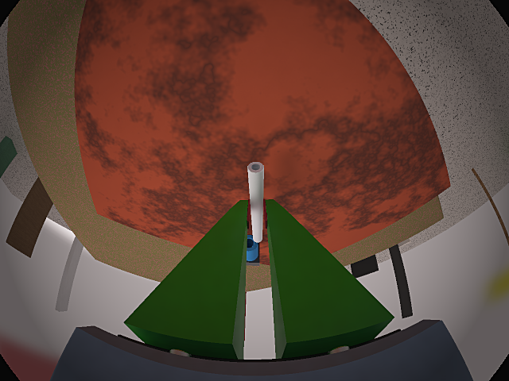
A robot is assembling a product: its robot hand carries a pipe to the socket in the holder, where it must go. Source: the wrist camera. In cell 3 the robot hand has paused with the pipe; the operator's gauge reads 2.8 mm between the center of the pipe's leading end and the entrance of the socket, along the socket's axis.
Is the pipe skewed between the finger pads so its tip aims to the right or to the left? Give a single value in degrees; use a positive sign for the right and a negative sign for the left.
0
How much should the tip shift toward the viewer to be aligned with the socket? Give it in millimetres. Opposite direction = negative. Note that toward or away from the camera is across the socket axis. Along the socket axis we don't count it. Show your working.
Tip at x=257, y=238, socket at x=248, y=242
Gap along the axis ≈ 2.8 mm
Pushed straight in, it lands at x=257, y=239
Its miss has a component of 2.8 px away from the viewer
Scale that way ≈ 0.9 px/mm
Offset = 2.8 / 0.9 = 3.1 mm
Answer: 3.1
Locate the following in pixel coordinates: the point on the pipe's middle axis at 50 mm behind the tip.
x=257, y=211
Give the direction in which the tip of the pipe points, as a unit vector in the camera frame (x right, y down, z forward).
[0.02, 0.62, 0.78]
